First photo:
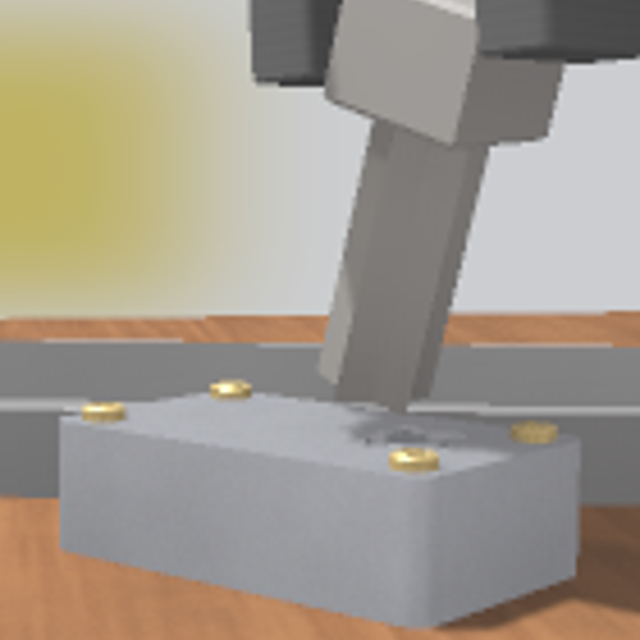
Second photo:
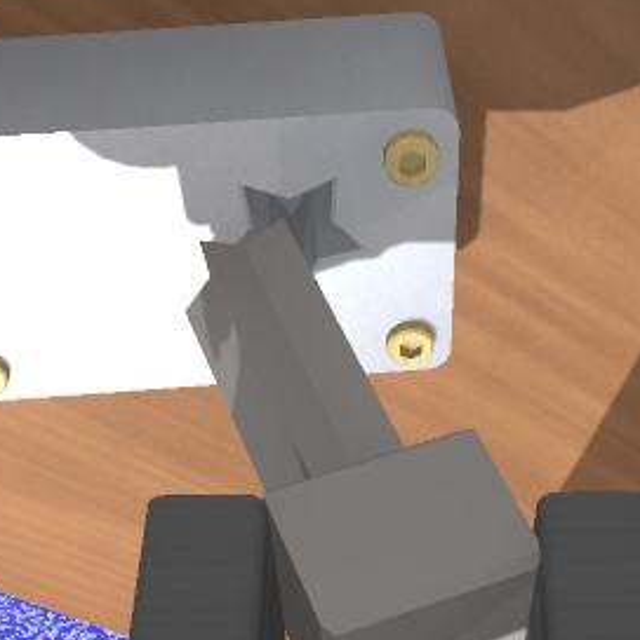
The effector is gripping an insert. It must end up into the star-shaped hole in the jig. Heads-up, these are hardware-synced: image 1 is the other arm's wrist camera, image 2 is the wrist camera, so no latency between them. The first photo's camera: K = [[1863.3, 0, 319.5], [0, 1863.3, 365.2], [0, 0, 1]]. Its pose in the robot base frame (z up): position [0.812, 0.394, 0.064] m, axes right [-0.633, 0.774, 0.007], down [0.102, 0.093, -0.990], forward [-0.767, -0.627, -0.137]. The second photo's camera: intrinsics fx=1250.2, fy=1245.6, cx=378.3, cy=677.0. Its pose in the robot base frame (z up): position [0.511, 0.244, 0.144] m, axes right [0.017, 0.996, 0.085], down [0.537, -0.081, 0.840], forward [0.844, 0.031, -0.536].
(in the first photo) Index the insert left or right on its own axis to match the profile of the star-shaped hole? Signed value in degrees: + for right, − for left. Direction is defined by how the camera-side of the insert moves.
-0.1

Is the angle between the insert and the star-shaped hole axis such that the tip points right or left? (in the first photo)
Left

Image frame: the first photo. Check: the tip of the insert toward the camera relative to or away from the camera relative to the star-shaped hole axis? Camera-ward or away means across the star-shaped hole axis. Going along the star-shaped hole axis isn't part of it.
Away

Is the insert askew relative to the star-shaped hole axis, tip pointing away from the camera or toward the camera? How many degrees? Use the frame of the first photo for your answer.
Away, 12.3°
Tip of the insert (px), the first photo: [372, 391]
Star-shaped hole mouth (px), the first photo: [406, 436]
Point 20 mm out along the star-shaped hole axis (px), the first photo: [408, 291]
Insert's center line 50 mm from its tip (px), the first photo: [453, 39]
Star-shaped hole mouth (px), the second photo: [293, 237]
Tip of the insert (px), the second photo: [247, 276]
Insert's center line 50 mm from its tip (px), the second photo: [409, 606]
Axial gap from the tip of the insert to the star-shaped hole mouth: 5.8 mm
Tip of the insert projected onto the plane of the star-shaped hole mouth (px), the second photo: [246, 244]
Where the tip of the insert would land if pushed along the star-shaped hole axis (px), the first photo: [371, 432]
